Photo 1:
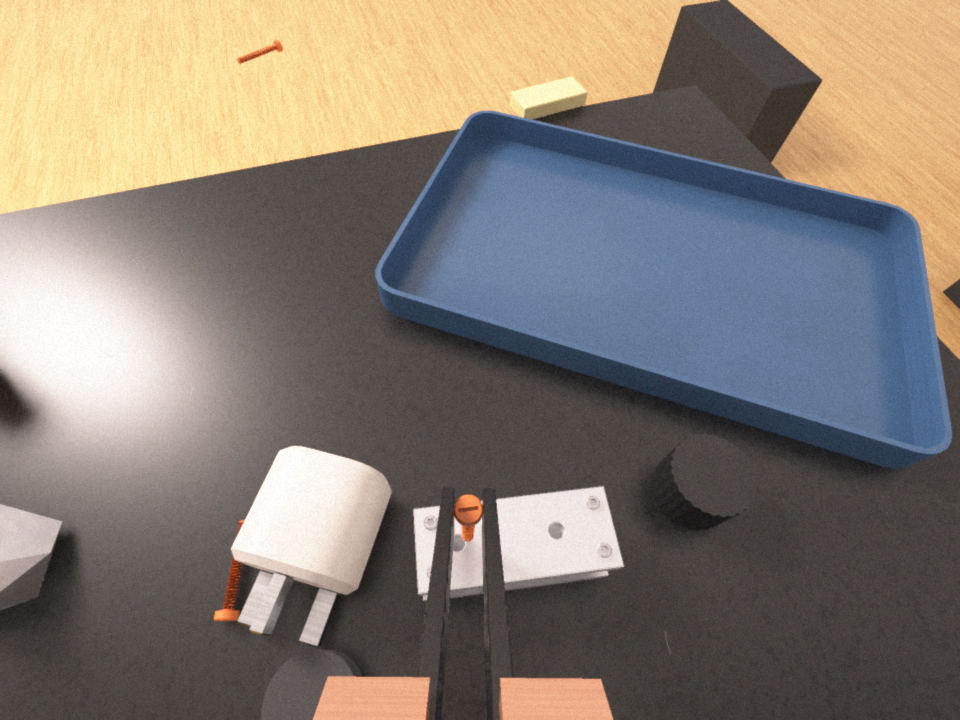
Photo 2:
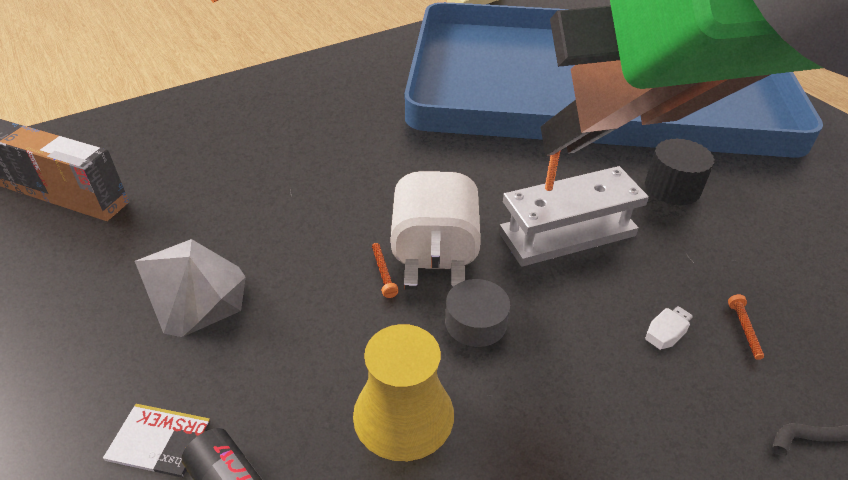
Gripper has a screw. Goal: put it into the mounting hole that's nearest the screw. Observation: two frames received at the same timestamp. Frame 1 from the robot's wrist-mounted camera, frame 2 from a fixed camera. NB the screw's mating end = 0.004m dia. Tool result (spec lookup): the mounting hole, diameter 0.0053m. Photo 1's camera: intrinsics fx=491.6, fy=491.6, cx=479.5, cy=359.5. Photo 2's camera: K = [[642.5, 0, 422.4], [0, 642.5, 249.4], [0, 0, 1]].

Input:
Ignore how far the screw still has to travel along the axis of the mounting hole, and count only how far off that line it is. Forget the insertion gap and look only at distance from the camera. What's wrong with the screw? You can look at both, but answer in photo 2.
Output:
Too far from the camera.

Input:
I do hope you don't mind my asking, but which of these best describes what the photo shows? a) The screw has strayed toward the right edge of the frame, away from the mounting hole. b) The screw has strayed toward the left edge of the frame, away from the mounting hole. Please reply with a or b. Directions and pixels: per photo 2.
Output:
a

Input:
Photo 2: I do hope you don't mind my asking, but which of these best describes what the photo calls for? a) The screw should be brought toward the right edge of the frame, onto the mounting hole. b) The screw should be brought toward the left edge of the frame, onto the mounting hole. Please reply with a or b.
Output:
b
